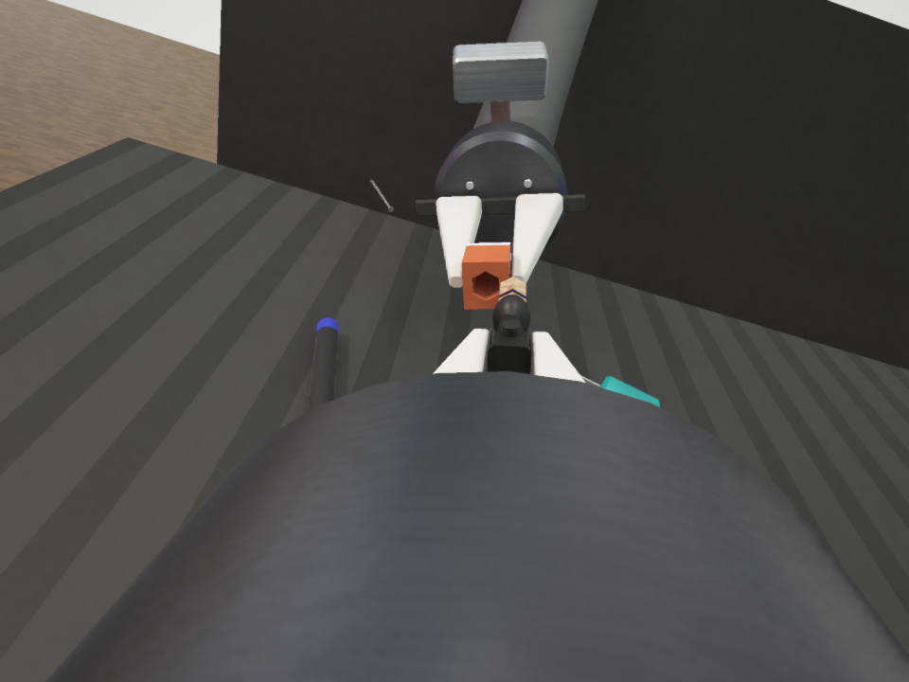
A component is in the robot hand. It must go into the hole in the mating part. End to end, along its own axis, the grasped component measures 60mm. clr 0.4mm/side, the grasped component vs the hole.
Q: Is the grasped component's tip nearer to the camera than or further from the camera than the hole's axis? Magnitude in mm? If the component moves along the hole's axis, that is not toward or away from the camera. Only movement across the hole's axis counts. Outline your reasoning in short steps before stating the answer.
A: Tip at [512, 289], hole at [486, 286]
Gap along the axis ≈ 4.1 mm
Pushed straight in, it lands at [513, 285]
Its miss has a component of 3.5 px nearer to the camera
Scale that way ≈ 2.29 px/mm
Offset = 3.5 / 2.29 = 1.5 mm
=> 1.5 mm nearer
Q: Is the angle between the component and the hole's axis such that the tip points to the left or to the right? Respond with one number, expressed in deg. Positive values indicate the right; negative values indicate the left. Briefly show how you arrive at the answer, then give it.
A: Tip at [512, 289]
50 mm back along its center line: [509, 354]
If it were straight, that would be at [509, 354]
The difference has a component of 0.0 px to the left
At about 3.2 px/mm, that's 0.0 / 3.2 = 0.0 mm
Its back end leans asin(0.0 / 50) = 0° that way
=> 0
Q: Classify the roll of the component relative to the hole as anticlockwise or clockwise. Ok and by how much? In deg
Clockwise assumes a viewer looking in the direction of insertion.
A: 3 deg clockwise
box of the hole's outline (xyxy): [472, 272, 499, 299]
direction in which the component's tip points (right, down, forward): [0.11, -0.49, 0.87]
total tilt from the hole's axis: 0 deg
